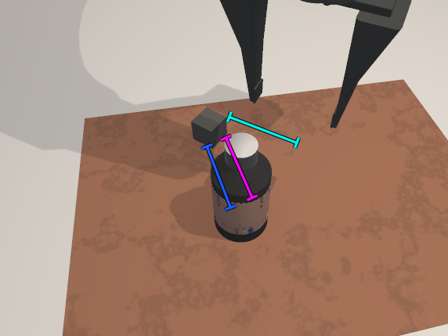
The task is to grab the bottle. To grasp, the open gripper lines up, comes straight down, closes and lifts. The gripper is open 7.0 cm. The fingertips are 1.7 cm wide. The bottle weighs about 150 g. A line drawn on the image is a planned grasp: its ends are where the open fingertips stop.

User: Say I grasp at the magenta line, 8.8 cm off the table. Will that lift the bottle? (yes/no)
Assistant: yes
